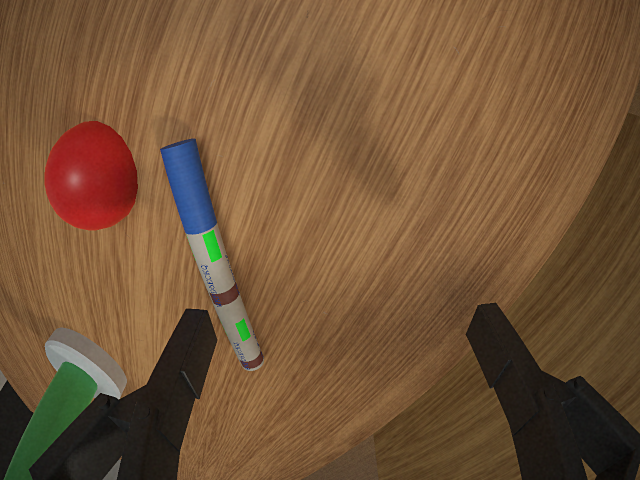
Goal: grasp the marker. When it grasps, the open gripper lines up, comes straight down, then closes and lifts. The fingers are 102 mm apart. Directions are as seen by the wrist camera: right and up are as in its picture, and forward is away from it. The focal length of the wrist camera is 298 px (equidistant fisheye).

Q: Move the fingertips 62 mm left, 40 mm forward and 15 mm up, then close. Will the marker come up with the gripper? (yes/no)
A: yes

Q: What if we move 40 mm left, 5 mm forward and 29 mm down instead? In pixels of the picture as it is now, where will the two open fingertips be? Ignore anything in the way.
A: (143, 373) and (370, 387)

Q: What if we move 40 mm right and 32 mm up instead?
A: (318, 241) and (546, 239)

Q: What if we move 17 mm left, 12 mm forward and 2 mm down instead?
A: (187, 318) and (423, 319)

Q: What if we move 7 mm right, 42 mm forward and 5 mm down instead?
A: (254, 312) and (445, 308)
